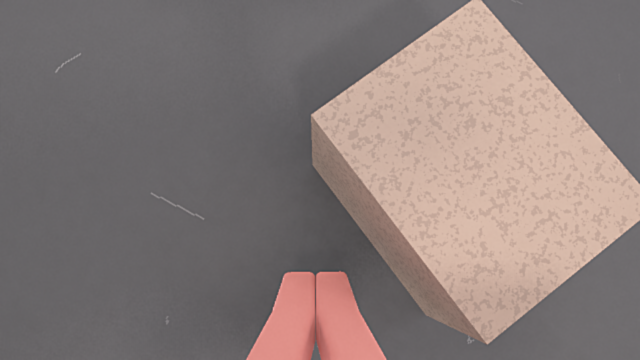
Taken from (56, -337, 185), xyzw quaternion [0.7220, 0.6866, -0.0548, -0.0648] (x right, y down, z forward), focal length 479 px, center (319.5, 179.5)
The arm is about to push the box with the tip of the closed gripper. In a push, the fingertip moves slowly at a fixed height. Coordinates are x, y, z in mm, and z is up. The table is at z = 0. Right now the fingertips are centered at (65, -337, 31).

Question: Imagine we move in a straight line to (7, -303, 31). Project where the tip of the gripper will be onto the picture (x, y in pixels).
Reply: (408, 107)

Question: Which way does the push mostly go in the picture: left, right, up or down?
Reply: up

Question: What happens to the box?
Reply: It slides, and turns clockwise by about 30° (seen from above).
